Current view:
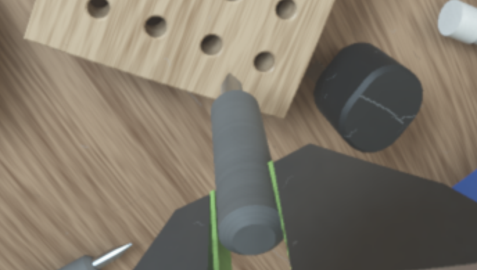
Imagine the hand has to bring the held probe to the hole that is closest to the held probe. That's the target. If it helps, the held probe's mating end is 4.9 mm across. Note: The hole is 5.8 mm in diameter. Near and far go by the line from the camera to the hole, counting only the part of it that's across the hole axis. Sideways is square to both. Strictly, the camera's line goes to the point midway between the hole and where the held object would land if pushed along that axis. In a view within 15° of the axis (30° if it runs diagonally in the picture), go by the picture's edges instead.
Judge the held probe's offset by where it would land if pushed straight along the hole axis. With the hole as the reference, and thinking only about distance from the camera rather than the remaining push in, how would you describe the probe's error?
Further from the camera than the target

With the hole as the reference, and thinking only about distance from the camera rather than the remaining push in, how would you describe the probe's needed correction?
Closer to the camera

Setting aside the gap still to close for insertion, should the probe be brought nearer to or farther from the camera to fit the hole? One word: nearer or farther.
nearer

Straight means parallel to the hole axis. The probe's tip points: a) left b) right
b
